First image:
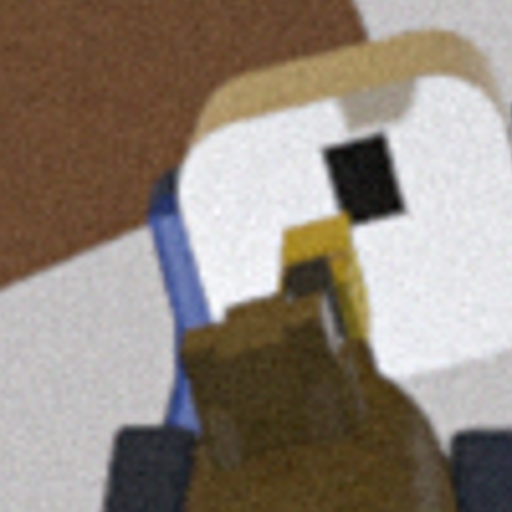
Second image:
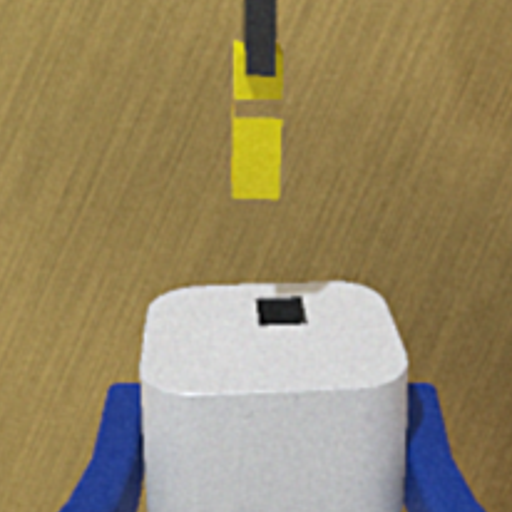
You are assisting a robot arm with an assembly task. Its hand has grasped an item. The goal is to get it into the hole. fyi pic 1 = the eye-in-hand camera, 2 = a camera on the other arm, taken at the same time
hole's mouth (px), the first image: (364, 180)
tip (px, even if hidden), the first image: (325, 260)
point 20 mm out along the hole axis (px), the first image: (360, 234)
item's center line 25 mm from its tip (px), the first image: (324, 343)
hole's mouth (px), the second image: (280, 310)
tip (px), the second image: (254, 189)
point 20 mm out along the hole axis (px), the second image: (280, 197)
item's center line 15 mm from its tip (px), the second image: (256, 98)
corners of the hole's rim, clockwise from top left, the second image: (256, 298), (300, 296), (306, 323), (260, 325)
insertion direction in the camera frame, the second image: [0.01, 0.97, 0.24]
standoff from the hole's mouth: 21.9 mm
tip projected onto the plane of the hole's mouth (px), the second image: (256, 315)
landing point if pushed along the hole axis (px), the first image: (333, 198)

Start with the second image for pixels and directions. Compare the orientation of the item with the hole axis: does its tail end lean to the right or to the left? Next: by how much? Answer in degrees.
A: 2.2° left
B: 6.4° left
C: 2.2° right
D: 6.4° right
C

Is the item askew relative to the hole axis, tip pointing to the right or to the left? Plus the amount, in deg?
2.2° left

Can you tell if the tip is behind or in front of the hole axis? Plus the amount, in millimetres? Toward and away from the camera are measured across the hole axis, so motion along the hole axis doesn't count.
1.4 mm in front

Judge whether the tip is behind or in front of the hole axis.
in front

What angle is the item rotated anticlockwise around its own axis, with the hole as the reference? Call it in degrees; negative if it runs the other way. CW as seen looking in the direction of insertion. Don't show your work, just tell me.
-0.1

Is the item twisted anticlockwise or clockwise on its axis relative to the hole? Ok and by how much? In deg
0.1° clockwise
